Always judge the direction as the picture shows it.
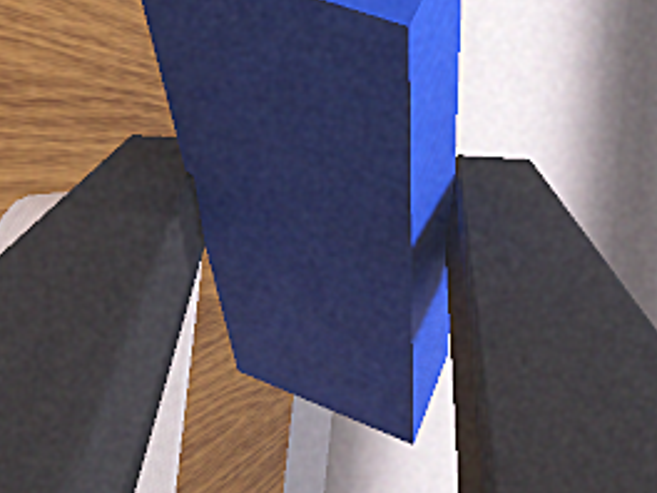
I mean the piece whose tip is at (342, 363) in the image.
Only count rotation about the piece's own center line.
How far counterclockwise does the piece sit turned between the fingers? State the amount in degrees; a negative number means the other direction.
-20
